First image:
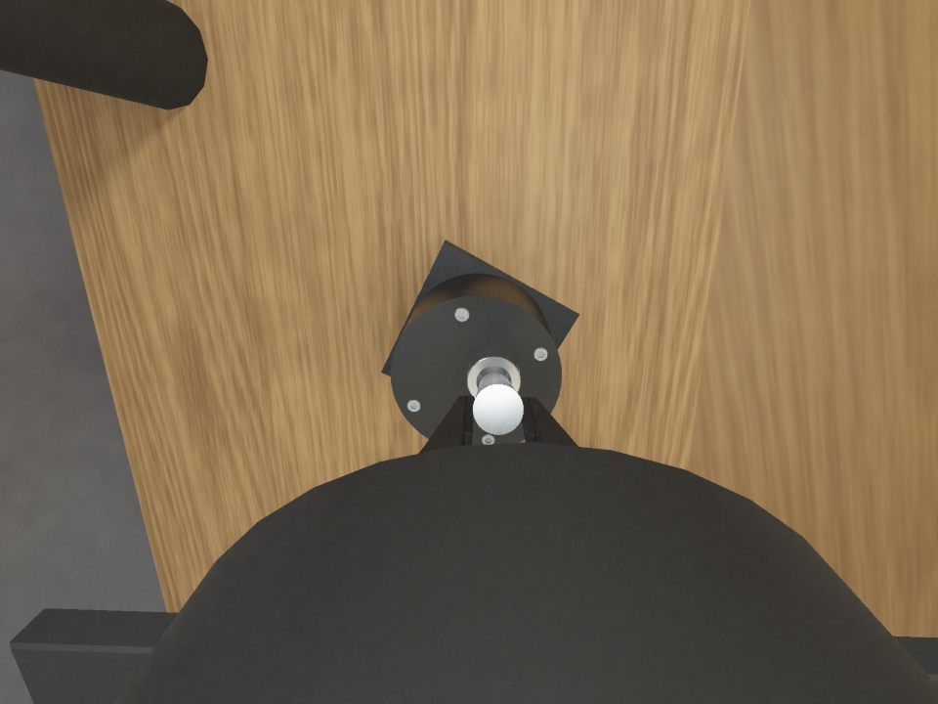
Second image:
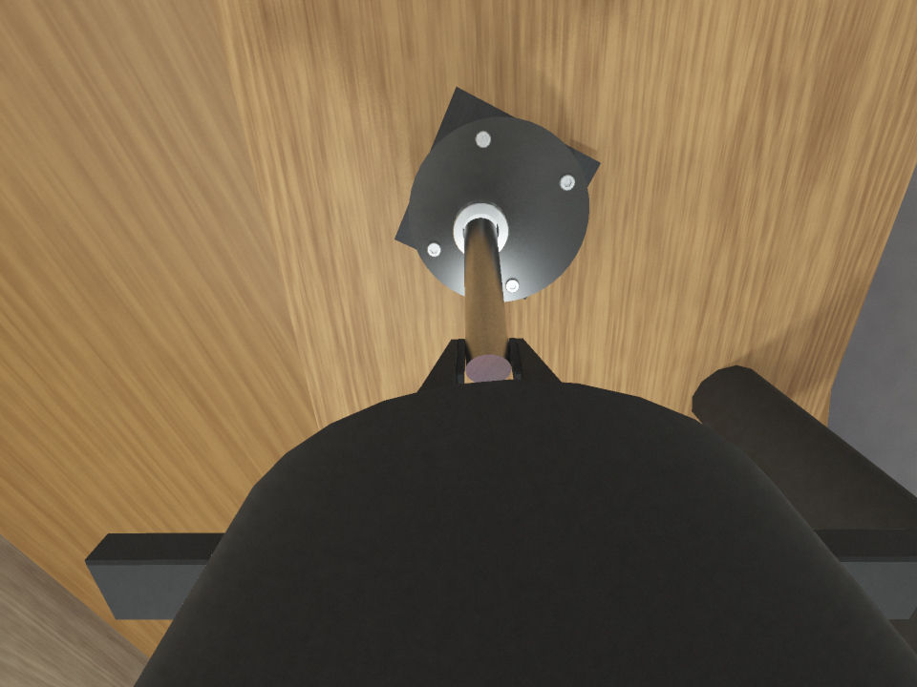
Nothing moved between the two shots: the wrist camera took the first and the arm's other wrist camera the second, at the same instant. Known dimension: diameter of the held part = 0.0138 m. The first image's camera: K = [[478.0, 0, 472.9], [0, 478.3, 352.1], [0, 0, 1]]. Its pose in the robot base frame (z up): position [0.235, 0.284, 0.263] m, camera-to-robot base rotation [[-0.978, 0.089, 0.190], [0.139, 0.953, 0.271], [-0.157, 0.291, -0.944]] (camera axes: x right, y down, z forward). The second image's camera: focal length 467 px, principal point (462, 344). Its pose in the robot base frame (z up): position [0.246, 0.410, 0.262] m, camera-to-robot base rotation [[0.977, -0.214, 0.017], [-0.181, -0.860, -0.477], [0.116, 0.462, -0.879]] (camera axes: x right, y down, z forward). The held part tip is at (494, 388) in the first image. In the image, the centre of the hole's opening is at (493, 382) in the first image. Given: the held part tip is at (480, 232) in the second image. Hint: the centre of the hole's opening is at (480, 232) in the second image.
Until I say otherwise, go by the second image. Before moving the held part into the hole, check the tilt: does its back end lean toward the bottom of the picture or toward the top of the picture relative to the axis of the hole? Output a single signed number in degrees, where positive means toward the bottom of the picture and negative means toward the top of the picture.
20.9
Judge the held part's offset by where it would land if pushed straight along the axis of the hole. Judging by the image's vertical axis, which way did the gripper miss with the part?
Up
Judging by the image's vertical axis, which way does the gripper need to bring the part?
Down
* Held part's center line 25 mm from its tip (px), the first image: (495, 393)
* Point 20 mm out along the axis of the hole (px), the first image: (494, 402)
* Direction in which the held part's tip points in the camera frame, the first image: [0.03, 0.00, 1.00]
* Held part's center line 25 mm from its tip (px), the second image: (482, 267)
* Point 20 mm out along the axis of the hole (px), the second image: (481, 242)
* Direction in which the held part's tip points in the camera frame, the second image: [-0.01, -0.71, 0.71]
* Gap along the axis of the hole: 5 mm
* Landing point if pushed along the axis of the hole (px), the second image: (480, 230)
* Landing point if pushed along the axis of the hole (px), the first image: (494, 383)
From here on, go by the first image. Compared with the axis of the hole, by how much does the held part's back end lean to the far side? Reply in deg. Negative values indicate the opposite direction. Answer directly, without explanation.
-20.9
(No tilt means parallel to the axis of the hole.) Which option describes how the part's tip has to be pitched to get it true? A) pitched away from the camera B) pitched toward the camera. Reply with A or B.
B
